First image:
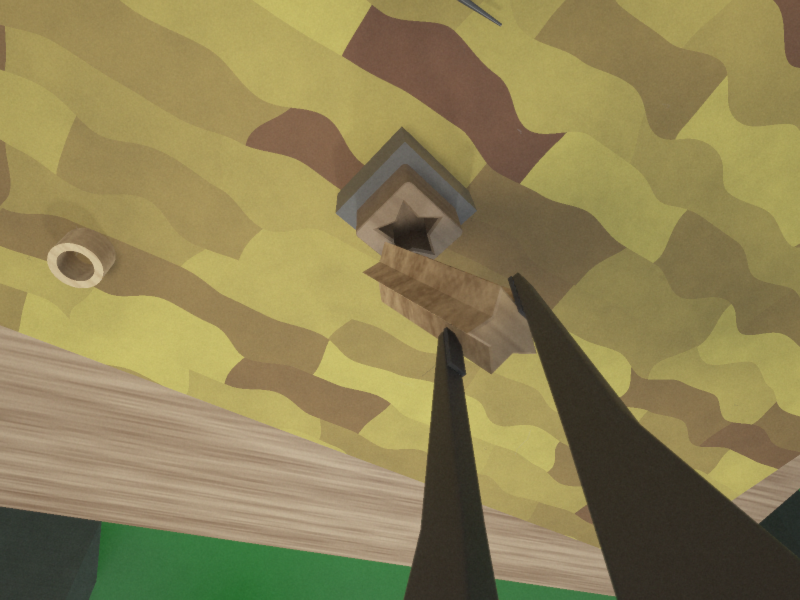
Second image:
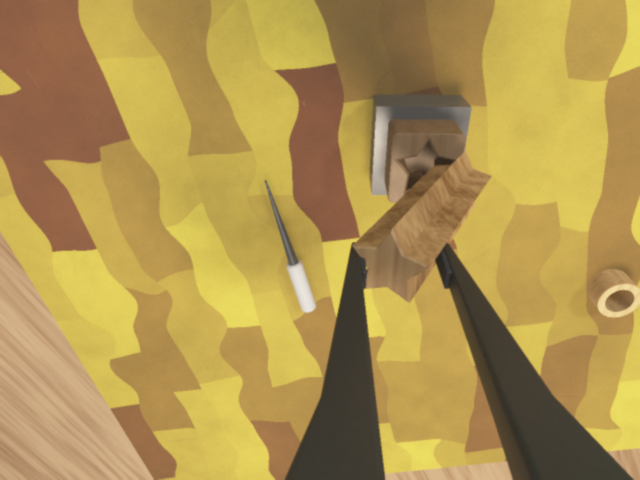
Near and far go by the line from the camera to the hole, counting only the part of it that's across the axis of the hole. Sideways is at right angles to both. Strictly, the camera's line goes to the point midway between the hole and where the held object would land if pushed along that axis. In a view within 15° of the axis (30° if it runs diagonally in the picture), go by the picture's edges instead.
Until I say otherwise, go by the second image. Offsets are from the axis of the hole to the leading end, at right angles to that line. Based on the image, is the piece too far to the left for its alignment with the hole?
No

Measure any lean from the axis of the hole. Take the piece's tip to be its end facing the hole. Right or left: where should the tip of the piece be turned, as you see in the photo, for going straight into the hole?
left

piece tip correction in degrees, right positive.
-22

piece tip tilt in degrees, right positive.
22

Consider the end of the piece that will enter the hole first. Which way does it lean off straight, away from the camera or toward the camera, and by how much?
Away from the camera, 16°

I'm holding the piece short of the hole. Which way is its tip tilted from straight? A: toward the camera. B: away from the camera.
B

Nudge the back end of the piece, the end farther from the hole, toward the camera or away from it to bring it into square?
Away from it
